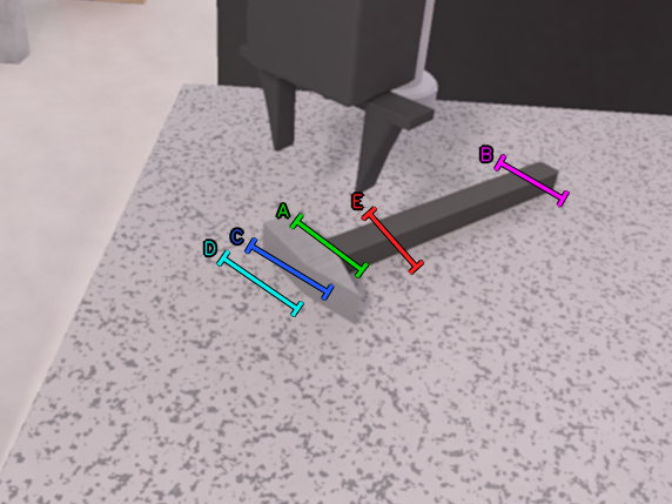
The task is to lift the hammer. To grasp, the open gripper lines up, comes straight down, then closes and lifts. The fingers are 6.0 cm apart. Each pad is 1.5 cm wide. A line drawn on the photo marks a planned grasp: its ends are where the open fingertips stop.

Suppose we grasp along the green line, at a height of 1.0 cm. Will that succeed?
Yes
